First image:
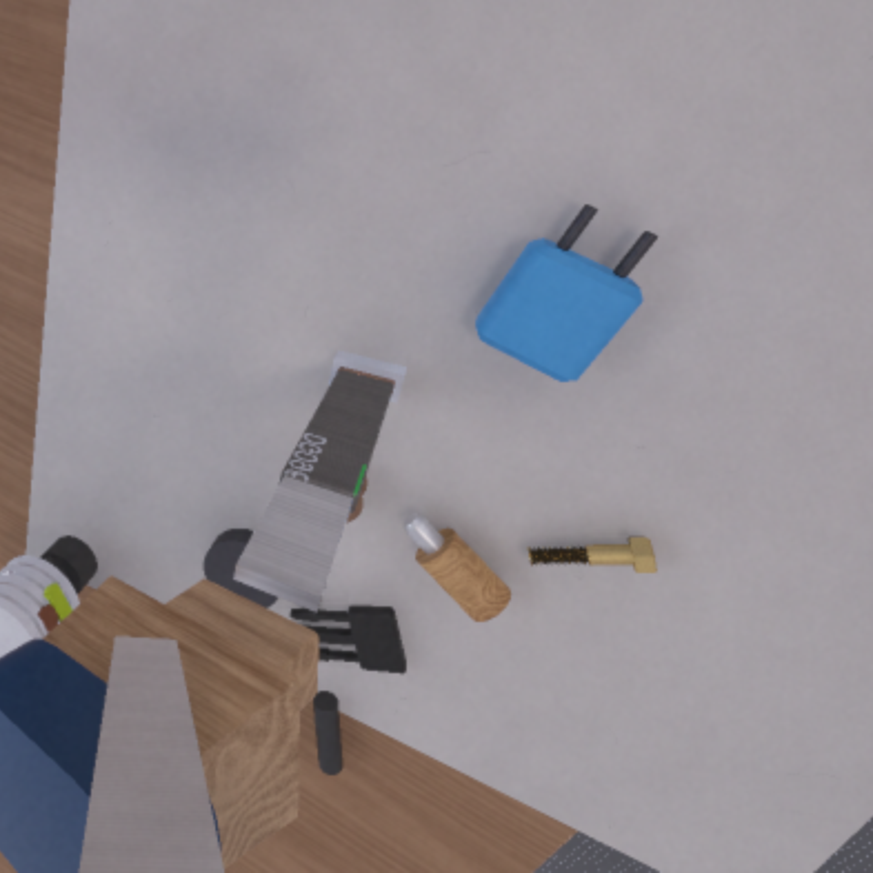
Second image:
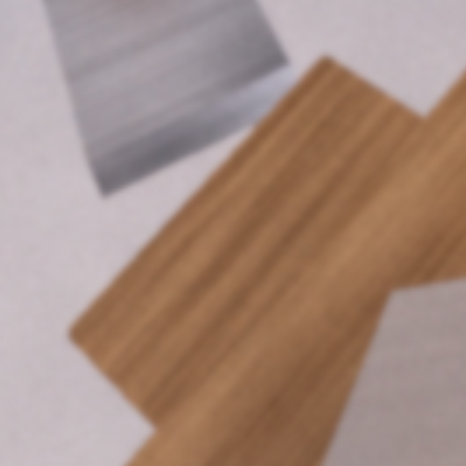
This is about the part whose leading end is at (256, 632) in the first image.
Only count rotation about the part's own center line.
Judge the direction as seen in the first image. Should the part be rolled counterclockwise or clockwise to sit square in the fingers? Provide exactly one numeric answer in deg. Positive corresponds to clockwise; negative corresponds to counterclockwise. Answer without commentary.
13
